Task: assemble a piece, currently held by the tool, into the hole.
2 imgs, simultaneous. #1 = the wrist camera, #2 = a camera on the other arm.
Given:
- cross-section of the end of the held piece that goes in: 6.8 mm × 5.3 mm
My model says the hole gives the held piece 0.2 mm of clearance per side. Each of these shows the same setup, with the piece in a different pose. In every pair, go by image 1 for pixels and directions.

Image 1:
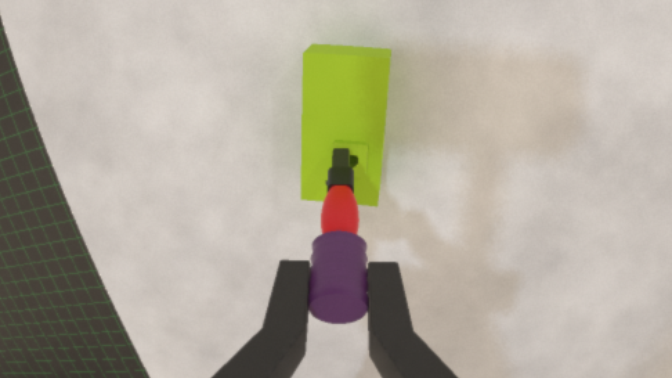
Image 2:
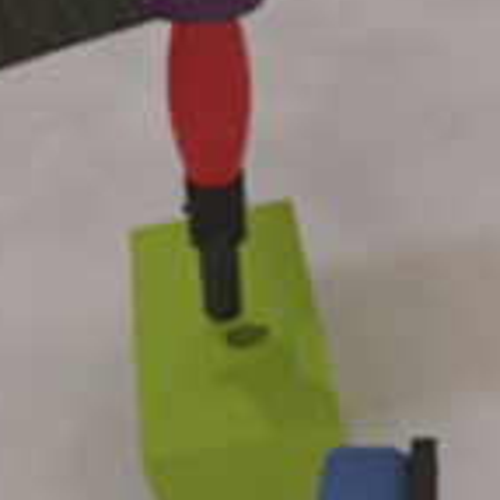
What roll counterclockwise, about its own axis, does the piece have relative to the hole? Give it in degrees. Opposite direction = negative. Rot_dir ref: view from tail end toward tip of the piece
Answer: 1
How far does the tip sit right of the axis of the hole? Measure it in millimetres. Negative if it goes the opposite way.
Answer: -3.9
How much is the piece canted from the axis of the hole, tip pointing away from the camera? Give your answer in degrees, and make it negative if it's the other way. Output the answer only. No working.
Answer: -5
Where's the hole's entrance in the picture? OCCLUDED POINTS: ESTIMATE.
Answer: (349, 160)
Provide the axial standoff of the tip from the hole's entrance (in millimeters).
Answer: 2.8 mm

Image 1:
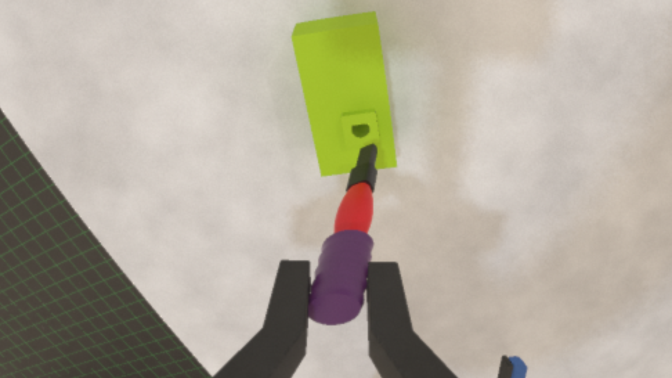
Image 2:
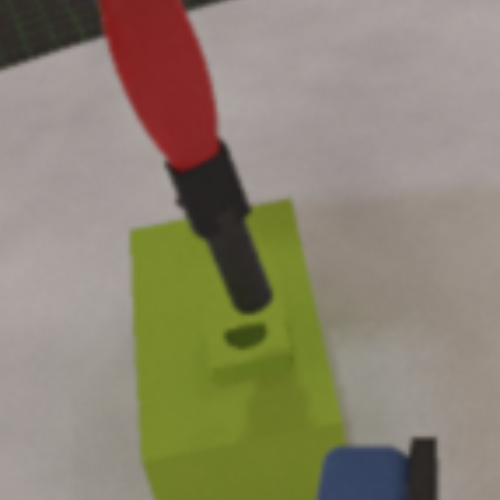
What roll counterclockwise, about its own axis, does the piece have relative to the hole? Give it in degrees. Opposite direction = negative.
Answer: 20
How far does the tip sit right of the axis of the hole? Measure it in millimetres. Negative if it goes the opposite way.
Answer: 2.8
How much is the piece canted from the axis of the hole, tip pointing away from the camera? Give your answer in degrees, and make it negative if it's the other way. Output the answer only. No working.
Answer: -1
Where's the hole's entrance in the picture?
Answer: (360, 129)
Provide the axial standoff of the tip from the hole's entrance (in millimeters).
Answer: 10.0 mm
